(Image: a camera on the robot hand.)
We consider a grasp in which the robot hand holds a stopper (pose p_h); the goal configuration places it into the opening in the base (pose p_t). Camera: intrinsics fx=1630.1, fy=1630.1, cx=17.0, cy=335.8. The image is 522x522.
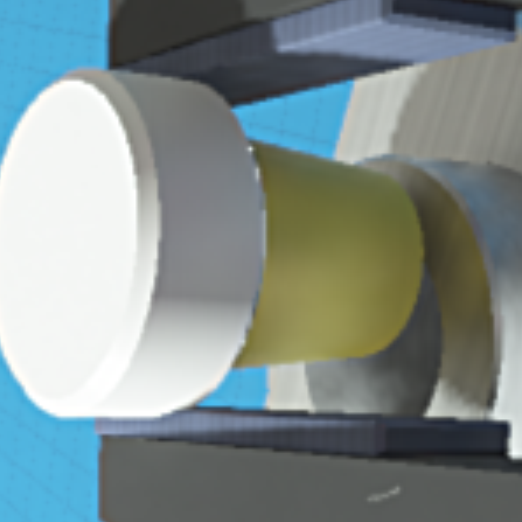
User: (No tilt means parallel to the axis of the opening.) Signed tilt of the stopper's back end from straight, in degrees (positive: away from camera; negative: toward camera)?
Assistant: -2°

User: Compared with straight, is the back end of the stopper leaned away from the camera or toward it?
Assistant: Toward the camera

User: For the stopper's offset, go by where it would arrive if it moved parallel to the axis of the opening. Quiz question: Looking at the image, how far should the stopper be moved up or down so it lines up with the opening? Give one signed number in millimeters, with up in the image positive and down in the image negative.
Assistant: -6 mm

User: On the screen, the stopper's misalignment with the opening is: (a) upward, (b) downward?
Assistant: (a) upward
